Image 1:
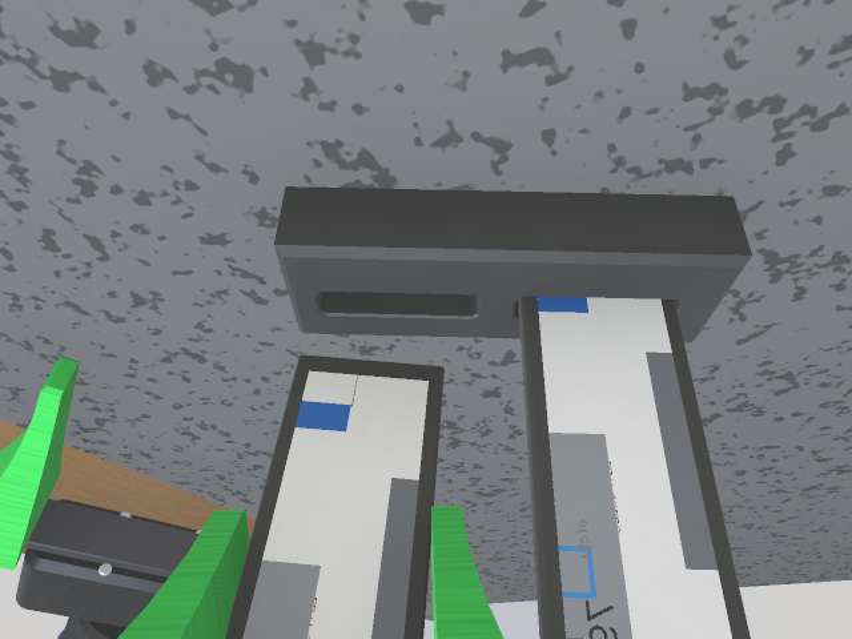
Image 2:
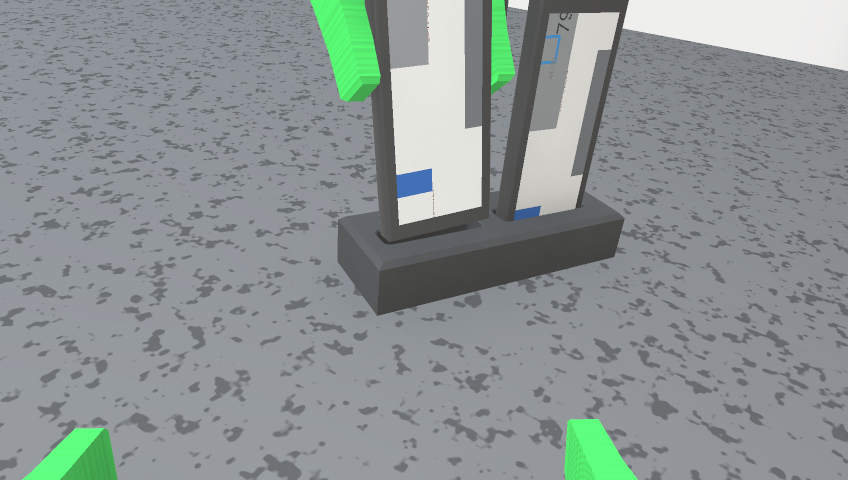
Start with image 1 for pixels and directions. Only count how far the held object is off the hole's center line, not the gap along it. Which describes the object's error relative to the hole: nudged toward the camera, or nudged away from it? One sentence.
It's nudged away from the camera.
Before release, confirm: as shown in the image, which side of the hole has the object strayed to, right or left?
Left
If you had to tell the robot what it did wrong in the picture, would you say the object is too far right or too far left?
I'd say it's too far left.
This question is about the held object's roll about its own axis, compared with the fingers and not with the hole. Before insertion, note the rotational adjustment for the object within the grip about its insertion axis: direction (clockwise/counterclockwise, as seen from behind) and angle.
Counterclockwise, 2°
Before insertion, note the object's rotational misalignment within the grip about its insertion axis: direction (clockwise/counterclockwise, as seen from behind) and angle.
Clockwise, 2°
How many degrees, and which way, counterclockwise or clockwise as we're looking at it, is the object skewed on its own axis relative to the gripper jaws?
2 degrees clockwise
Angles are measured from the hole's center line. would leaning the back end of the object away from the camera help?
yes
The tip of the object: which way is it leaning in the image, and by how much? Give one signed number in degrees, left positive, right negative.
-4°
